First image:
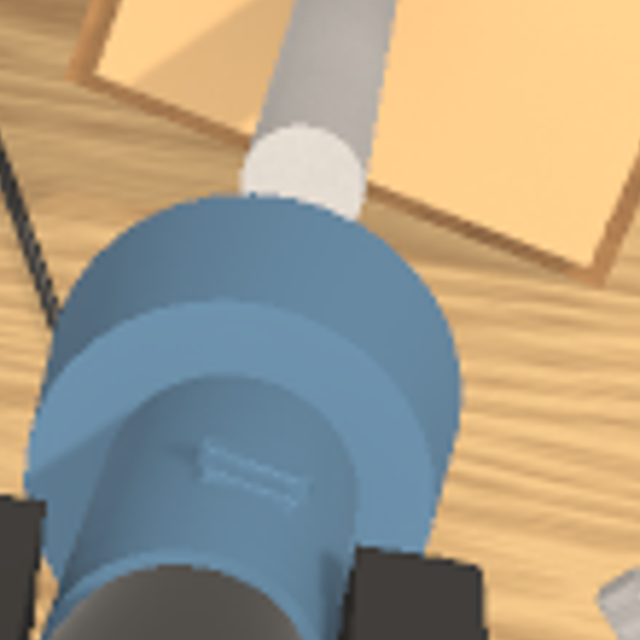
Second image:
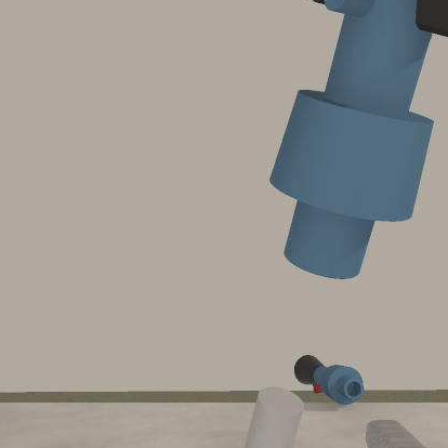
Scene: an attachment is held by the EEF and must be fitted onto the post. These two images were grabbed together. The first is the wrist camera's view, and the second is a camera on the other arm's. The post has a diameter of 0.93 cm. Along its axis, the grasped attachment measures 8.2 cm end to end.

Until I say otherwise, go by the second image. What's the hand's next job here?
It's lined up and straight, so push it straight on.
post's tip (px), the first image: [303, 185]
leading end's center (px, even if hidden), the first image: [274, 319]
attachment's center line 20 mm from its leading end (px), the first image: [246, 432]
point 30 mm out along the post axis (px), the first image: [271, 318]
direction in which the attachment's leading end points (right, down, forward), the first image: [-0.08, -0.42, 0.91]
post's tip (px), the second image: [281, 400]
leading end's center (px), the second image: [321, 262]
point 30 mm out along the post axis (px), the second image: [320, 262]
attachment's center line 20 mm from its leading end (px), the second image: [350, 157]
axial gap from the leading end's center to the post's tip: 30 mm
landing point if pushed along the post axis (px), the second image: [281, 401]
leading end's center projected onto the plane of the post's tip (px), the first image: [306, 186]
